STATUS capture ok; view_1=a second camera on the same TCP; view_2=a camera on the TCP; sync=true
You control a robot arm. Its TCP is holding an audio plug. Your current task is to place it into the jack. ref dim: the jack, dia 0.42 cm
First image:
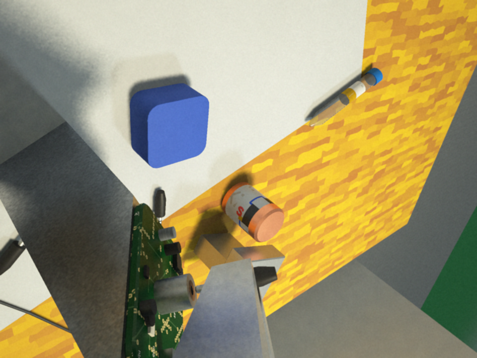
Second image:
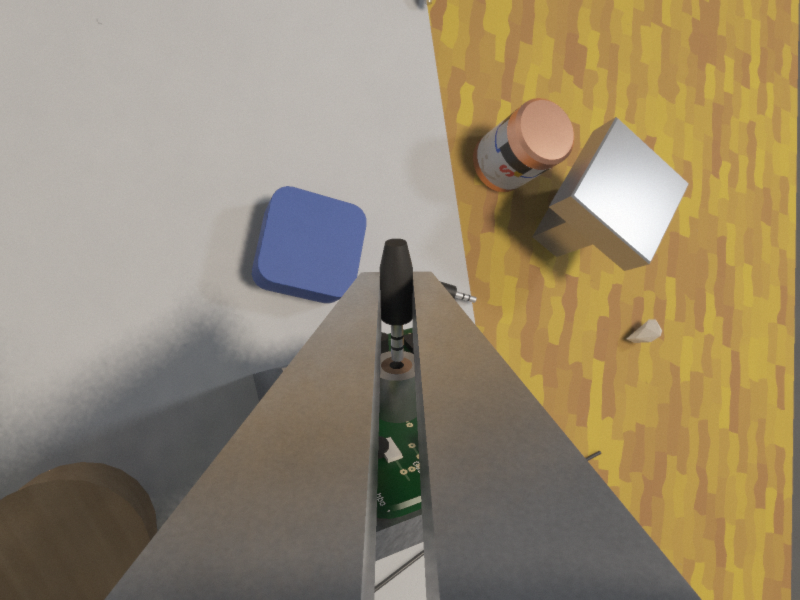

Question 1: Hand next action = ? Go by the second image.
It's lined up and straight, so push it straight in.

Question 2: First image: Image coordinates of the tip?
(195, 289)

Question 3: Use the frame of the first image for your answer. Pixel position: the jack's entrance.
(191, 290)

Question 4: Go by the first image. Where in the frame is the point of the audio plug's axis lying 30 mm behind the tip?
(261, 276)

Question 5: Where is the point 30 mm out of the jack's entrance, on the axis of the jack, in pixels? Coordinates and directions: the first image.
(257, 276)

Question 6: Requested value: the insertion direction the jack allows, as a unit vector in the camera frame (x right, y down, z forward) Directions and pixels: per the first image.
[-0.97, 0.23, 0.10]

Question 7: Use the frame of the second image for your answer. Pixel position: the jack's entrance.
(396, 365)

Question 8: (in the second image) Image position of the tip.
(397, 359)

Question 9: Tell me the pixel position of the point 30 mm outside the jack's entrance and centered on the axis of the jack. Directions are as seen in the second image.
(395, 271)

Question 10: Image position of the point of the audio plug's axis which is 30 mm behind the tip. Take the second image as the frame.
(396, 265)

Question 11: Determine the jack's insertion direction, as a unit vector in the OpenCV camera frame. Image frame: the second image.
[0.01, 0.88, 0.47]

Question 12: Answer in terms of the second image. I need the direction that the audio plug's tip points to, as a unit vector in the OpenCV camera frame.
[0.01, 0.88, 0.47]

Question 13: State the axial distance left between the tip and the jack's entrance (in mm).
1.8 mm

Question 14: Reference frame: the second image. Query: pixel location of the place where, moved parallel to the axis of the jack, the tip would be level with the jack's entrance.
(397, 364)

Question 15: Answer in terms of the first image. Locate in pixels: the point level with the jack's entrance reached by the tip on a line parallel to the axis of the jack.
(192, 290)
